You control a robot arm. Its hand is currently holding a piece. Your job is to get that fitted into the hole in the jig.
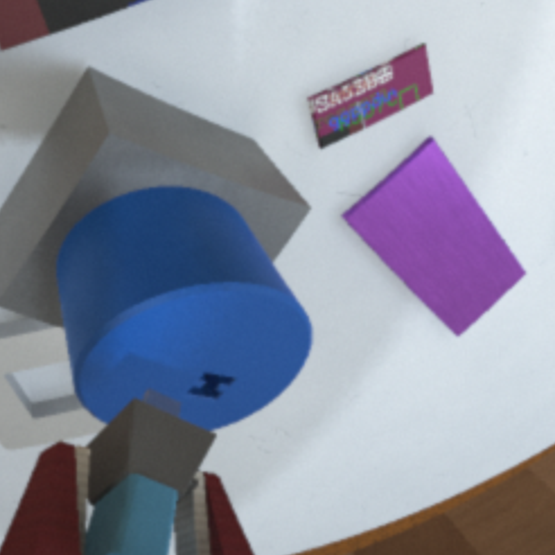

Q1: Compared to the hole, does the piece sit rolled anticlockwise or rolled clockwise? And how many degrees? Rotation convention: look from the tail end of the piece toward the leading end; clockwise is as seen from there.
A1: Can't tell exactly from this view: somewhere between 17 deg clockwise and 12 deg anticlockwise. A closer look or another angle would help.

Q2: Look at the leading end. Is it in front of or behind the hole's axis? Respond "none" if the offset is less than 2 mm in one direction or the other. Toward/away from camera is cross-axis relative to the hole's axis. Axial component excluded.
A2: in front

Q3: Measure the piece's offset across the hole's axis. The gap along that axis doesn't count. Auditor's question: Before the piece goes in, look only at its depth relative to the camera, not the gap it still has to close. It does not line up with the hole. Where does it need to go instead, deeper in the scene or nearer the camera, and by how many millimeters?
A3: Deeper in the scene, 9.0 mm

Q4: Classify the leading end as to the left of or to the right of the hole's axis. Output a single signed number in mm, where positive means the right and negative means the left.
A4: -9.6

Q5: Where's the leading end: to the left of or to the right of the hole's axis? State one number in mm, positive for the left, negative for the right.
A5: 9.6

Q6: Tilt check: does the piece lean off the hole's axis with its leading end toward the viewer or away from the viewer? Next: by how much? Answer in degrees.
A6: away, 15 deg

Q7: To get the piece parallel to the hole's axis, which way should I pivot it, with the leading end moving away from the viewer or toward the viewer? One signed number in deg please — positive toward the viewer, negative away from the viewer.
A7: 15

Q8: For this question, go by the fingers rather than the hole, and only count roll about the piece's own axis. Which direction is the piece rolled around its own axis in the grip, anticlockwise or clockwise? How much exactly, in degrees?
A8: Can't tell exactly from this view: probably between 20 deg clockwise and 9 deg anticlockwise. I'd look again from closer, or from another side.

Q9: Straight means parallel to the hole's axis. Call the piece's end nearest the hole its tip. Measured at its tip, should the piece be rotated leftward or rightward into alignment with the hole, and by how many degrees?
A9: Leftward, 15°

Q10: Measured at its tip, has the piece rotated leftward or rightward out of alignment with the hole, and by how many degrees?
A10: Rightward, 15°

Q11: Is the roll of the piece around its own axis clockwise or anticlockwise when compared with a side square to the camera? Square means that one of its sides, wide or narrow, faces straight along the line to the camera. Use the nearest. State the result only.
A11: clockwise
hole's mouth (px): (210, 386)
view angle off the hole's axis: 51 deg
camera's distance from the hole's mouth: 13.0 cm
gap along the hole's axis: 7.6 mm
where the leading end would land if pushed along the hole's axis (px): (146, 374)
